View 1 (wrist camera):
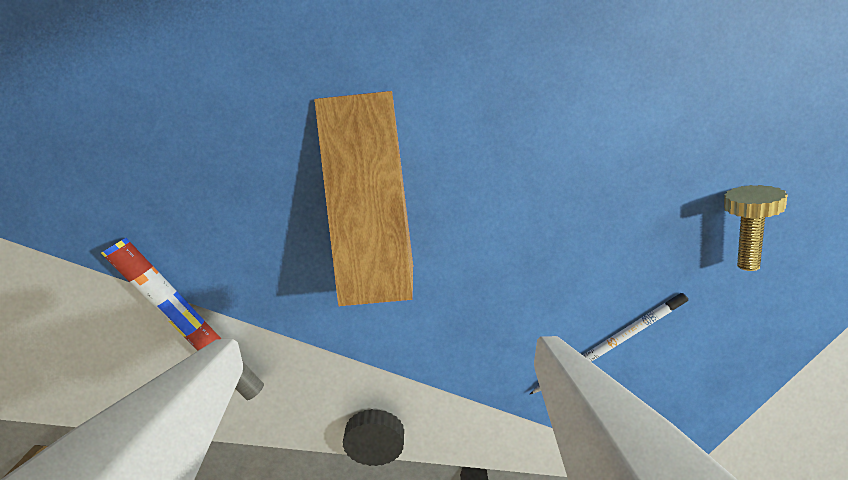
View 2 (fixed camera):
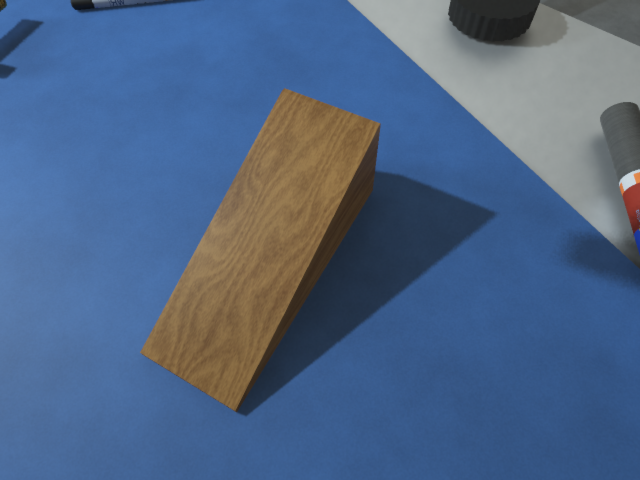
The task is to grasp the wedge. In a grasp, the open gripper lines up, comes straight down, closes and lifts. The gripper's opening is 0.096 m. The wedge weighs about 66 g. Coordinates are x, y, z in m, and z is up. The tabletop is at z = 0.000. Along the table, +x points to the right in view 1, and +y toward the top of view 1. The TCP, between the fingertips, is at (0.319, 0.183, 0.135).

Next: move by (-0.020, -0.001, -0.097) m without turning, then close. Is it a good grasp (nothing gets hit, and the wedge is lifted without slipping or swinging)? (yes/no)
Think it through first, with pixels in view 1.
Open fingertips: (276, 235) and (451, 234)
Their height above the table: 0.038 m
Way in: clear.
Between the pads: nothing. They close 0.007 m short of it.
Answer: no

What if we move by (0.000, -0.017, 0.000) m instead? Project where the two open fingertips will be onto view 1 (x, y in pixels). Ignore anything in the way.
(249, 393) and (529, 389)

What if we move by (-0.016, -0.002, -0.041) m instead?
(241, 292) and (471, 290)

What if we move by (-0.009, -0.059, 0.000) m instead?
(246, 475) and (495, 471)
